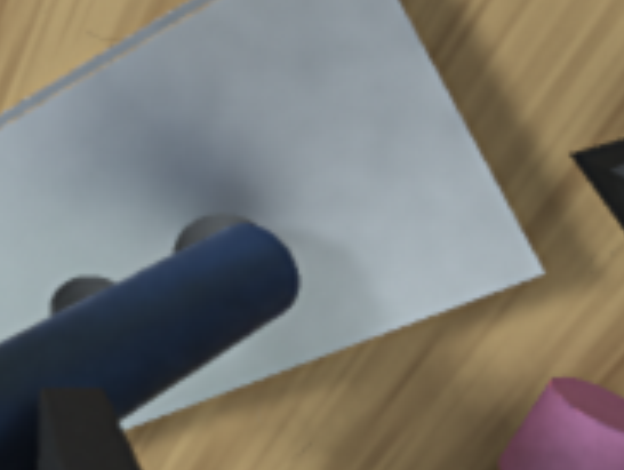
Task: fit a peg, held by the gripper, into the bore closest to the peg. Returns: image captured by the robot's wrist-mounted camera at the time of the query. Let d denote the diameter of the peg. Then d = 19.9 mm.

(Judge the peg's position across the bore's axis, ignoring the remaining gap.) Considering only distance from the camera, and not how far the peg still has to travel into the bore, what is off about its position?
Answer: It is too close to the camera

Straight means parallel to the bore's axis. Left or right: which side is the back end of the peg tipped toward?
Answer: Left

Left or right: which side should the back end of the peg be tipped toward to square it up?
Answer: Right
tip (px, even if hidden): (256, 268)
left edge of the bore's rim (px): (173, 260)
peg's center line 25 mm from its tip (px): (181, 312)
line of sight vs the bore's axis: 25°
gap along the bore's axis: 13.3 mm
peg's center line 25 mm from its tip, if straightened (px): (266, 331)
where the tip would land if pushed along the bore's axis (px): (251, 241)
